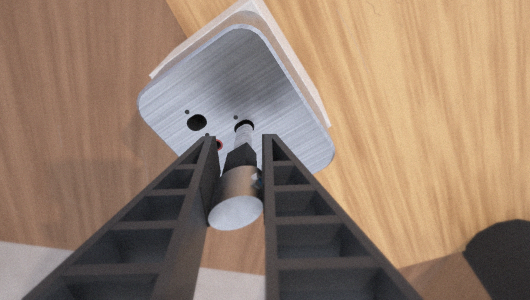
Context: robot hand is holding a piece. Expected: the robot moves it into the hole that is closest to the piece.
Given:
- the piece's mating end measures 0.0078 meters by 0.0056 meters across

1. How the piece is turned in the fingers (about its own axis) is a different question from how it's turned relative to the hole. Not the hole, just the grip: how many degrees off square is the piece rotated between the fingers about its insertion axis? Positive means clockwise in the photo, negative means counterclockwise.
-31°
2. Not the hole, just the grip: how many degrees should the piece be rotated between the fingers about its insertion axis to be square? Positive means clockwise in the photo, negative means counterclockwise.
31°
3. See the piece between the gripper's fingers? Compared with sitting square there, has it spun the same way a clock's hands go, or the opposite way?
It has spun the opposite way to a clock's hands, by 31°.
